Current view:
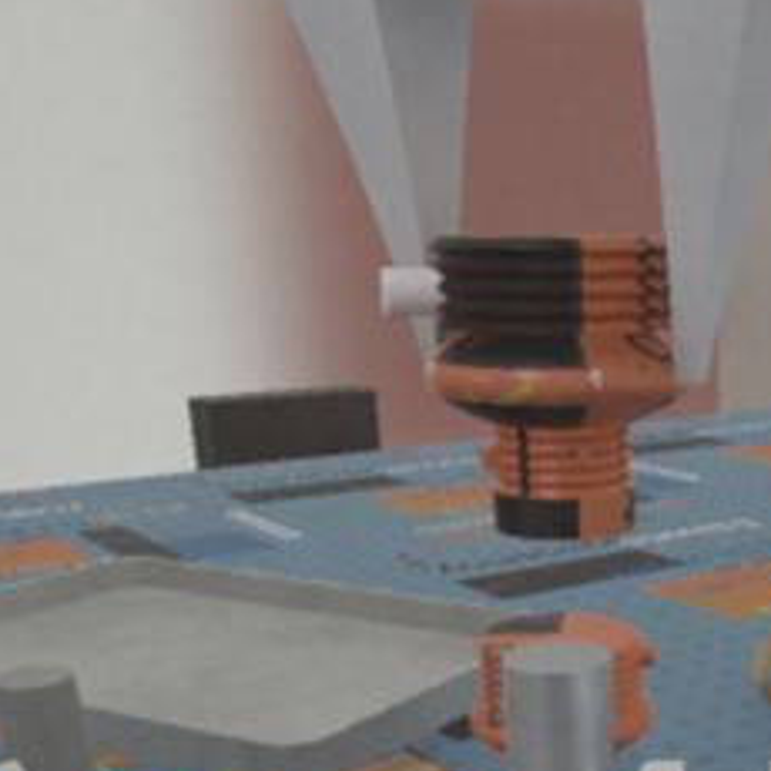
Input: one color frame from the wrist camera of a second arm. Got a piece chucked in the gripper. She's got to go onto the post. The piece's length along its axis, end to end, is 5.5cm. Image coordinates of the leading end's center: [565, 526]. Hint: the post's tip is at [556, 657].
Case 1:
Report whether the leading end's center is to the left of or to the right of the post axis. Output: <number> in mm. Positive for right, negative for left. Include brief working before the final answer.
Leading end at [565, 526], post at [556, 657]
Gap along the axis ≈ 26.4 mm
Pushed straight on, it lands at [569, 650]
Its miss has a component of 13.7 px right
Scale that way ≈ 4.82 px/mm
Offset = 13.7 / 4.82 = 2.8 mm
Answer: 2.8
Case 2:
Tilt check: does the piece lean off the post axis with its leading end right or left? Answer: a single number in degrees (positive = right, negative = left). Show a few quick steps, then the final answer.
Leading end at [565, 526]
50 mm back along its center line: [555, 263]
If it were straight, that would be at [555, 263]
The difference has a component of 0.2 px right
At about 5.33 px/mm, that's 0.2 / 5.33 = 0.0 mm
Its back end leans asin(0.0 / 50) = 0° that way
Answer: 0
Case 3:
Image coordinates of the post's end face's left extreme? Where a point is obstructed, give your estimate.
[500, 658]
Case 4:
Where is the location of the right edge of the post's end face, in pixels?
[611, 655]
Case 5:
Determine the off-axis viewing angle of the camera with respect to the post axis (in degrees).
72
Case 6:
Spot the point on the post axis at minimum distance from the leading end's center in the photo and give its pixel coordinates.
[551, 530]
